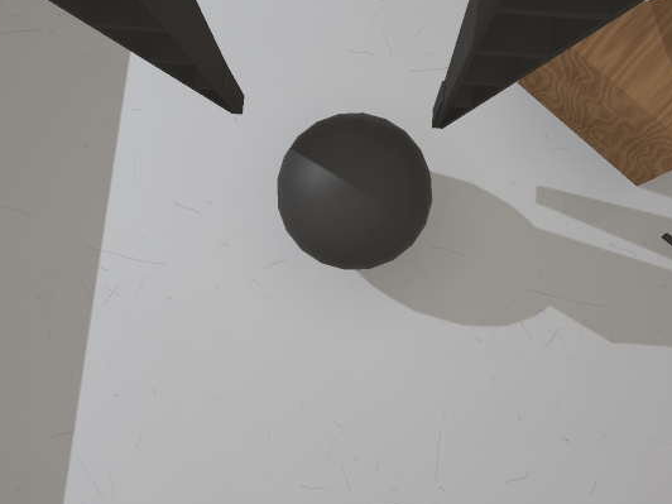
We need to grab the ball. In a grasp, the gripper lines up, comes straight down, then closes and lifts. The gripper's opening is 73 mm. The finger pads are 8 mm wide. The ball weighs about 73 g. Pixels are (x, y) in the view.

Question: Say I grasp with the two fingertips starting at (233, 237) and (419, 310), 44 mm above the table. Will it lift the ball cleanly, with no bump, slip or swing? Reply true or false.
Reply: false
